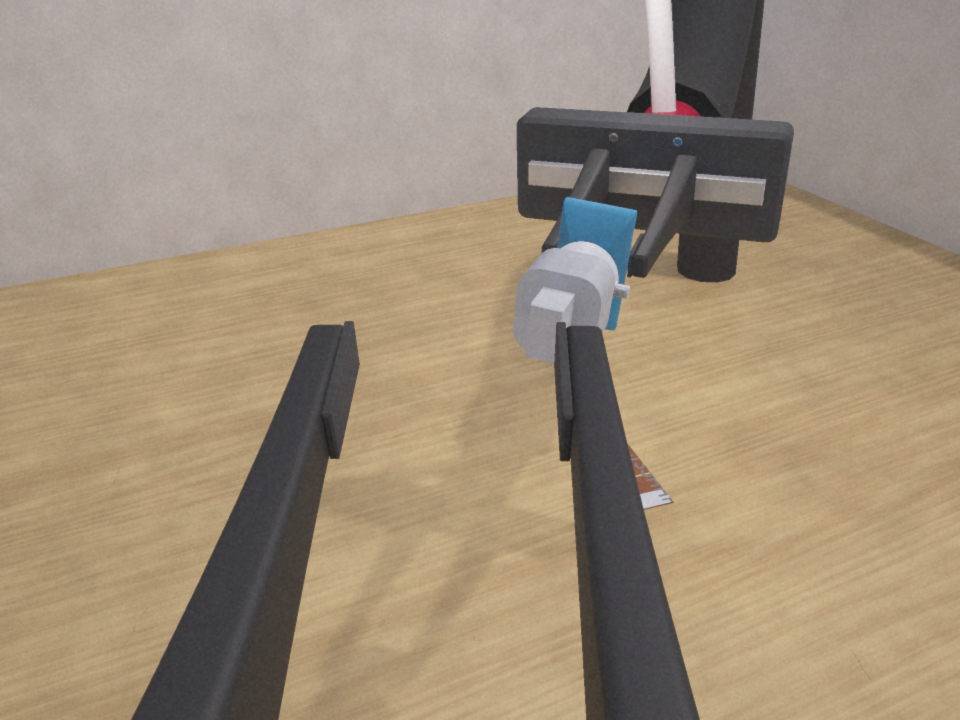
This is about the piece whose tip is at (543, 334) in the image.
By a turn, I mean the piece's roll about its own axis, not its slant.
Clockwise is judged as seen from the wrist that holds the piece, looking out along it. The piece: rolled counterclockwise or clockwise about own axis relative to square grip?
Counterclockwise
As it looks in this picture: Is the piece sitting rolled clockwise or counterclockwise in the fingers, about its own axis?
Clockwise
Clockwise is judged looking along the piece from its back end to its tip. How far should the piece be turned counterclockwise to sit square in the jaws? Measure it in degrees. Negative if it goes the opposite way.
-6
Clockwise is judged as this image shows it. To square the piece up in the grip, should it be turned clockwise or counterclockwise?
Counterclockwise
